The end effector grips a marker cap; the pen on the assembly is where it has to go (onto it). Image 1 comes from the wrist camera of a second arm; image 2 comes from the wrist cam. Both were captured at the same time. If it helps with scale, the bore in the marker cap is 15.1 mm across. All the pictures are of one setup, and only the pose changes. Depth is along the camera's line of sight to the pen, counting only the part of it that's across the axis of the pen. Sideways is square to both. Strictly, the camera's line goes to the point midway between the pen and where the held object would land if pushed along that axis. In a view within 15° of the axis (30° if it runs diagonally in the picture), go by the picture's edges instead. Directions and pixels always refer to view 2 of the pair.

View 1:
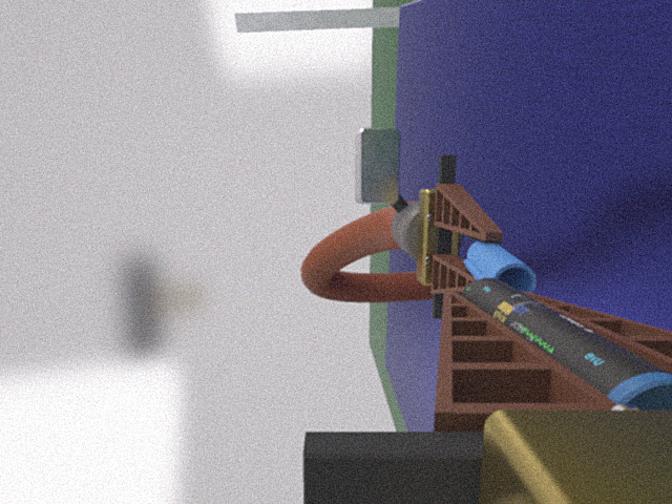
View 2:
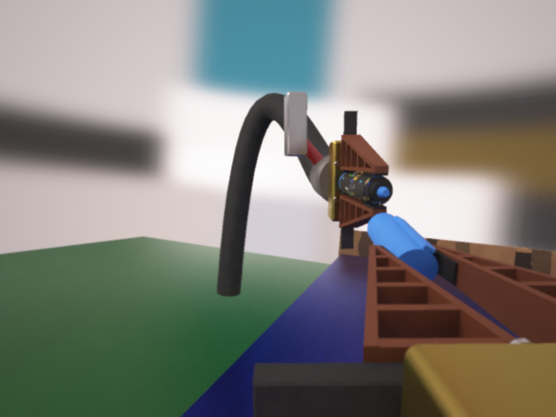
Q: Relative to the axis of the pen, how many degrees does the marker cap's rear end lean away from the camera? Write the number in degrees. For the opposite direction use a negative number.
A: 0
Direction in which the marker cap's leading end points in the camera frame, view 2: [0.07, -0.28, 0.96]
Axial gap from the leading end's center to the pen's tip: 0.43 cm

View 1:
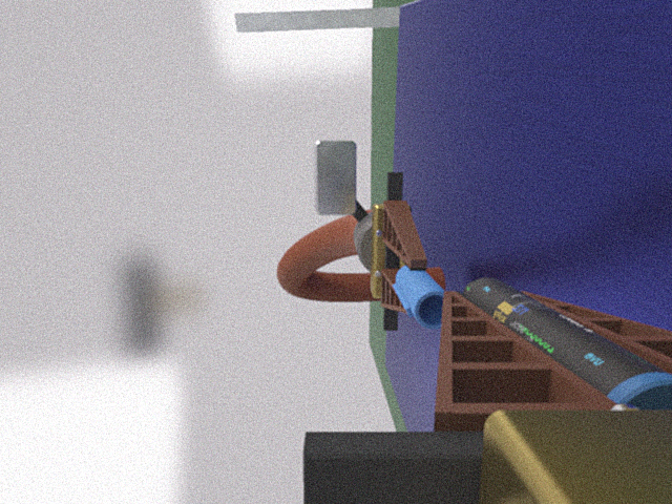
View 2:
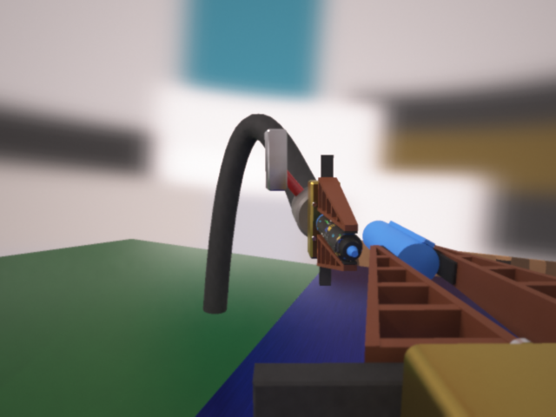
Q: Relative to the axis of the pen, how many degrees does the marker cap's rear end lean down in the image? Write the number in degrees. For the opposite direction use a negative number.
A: 0
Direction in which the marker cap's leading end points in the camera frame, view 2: [0.00, -0.15, 0.99]
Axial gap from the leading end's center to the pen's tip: 0.77 cm

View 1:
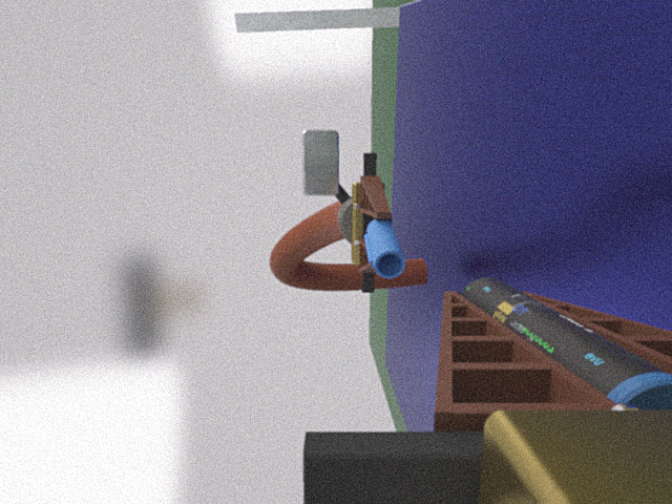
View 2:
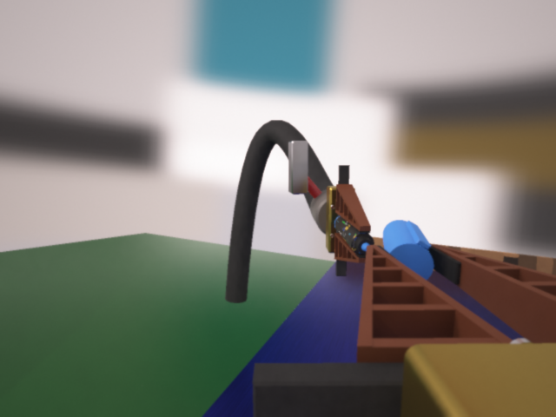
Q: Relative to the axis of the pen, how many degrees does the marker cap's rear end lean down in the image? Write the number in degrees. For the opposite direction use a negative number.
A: 0
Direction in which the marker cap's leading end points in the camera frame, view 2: [0.29, -0.16, 0.94]
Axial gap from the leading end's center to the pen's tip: 5.91 cm

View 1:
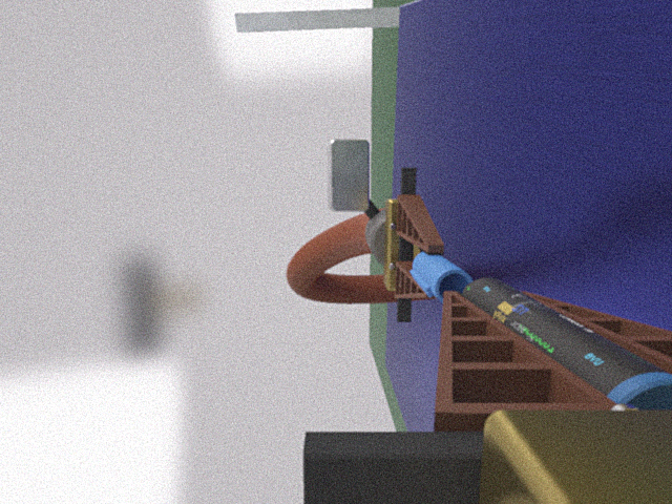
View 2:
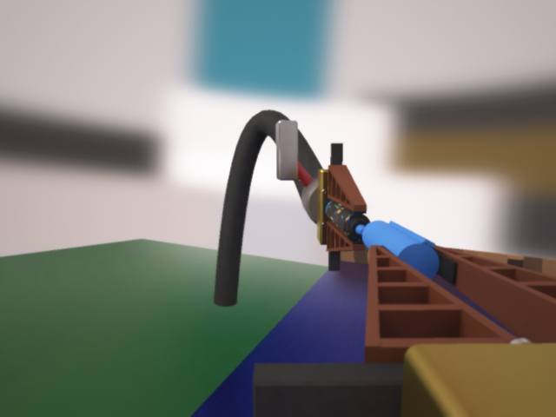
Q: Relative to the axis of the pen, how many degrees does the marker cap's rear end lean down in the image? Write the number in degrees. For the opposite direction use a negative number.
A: 0
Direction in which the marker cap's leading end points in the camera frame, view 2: [0.00, -0.15, 0.99]
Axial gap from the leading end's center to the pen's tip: 1.81 cm

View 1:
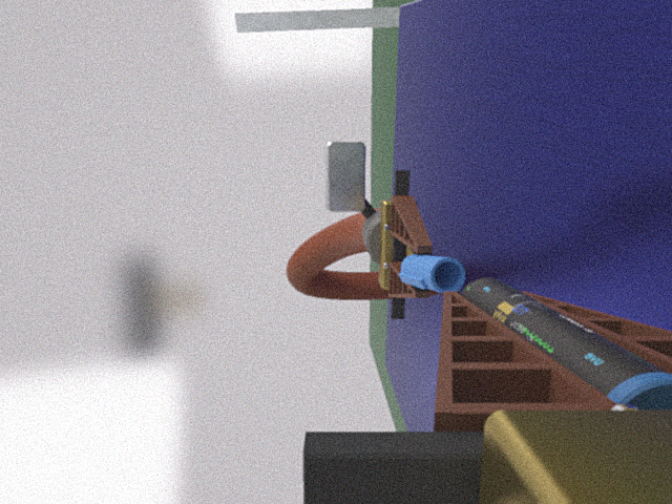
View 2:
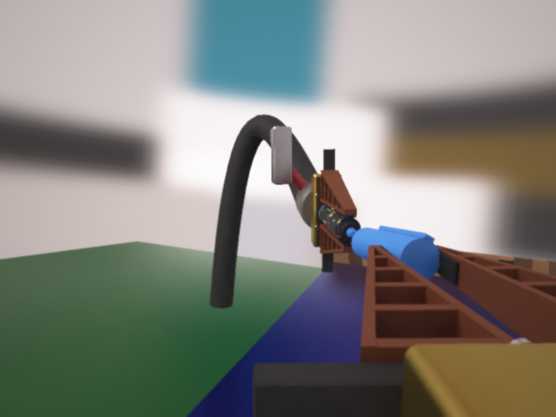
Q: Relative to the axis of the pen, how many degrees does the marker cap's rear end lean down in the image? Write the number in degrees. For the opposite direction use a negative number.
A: -6
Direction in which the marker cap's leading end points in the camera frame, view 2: [-0.16, -0.03, 0.99]
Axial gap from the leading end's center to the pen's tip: 2.92 cm
